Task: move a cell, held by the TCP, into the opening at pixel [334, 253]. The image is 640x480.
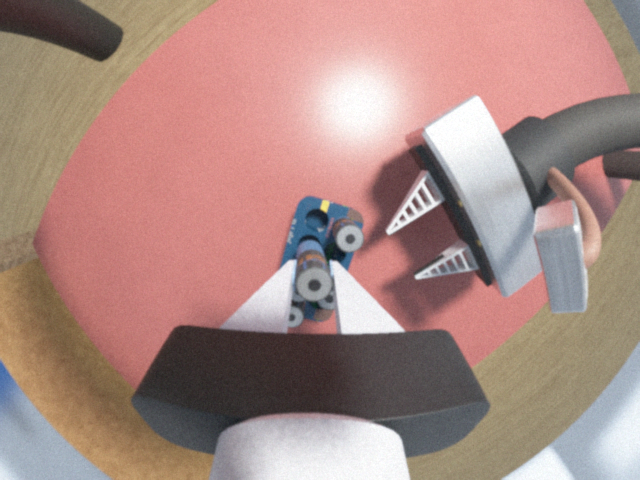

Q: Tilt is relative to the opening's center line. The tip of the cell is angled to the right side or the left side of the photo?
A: It is angled to the left side.

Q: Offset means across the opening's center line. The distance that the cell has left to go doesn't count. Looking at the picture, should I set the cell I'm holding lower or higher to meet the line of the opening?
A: lower

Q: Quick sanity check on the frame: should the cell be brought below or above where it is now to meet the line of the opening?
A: Below

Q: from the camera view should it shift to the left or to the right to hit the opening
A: to the right

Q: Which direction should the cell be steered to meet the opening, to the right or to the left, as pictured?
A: It should be steered to the right.
